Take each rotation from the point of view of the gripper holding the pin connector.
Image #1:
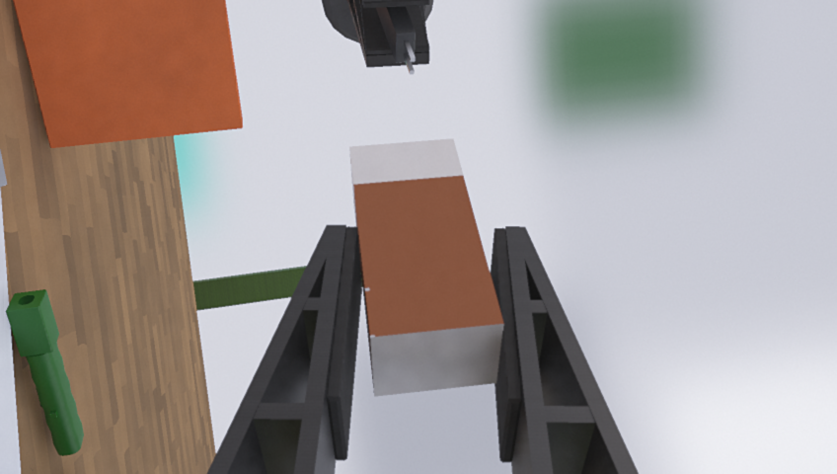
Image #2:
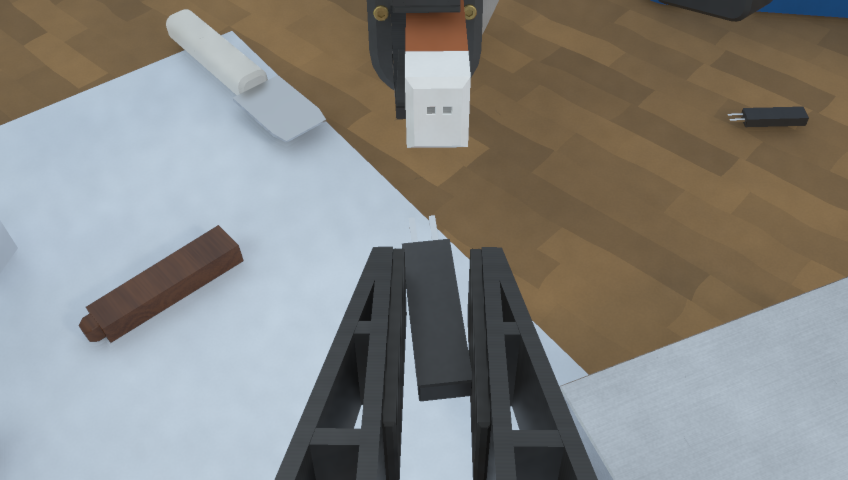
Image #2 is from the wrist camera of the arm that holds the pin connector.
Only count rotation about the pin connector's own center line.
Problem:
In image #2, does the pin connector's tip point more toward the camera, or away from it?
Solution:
Away
